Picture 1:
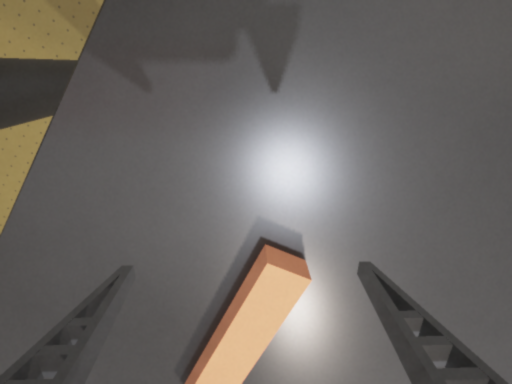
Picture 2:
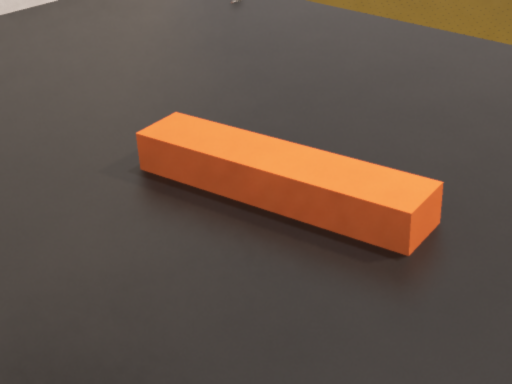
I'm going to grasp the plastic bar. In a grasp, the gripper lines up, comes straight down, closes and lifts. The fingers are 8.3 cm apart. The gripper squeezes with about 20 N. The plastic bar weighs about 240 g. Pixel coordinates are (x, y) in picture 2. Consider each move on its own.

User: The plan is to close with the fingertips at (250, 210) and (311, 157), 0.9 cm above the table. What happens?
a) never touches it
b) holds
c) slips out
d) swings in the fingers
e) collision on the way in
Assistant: b

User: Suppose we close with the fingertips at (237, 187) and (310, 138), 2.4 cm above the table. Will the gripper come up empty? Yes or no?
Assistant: No

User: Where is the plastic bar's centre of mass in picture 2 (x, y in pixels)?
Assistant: (277, 175)

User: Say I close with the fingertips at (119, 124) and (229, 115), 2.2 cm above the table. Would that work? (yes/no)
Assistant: no

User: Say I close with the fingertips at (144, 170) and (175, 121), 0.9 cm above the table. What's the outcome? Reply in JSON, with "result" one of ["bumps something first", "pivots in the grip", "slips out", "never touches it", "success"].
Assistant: {"result": "slips out"}

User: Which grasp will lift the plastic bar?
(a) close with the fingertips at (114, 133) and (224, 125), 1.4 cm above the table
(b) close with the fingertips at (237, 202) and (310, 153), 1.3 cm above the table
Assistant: (b)

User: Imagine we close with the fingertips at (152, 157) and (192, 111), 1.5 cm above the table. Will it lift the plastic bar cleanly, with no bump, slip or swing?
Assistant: No

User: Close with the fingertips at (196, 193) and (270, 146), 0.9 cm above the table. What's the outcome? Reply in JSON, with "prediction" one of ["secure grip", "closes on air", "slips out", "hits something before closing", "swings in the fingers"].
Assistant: {"prediction": "secure grip"}

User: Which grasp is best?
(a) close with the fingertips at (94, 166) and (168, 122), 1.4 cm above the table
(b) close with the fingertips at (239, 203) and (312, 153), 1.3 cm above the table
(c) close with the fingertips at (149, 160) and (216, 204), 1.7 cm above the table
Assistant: (b)

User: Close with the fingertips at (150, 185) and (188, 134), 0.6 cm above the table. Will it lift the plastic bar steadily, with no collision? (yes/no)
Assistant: no
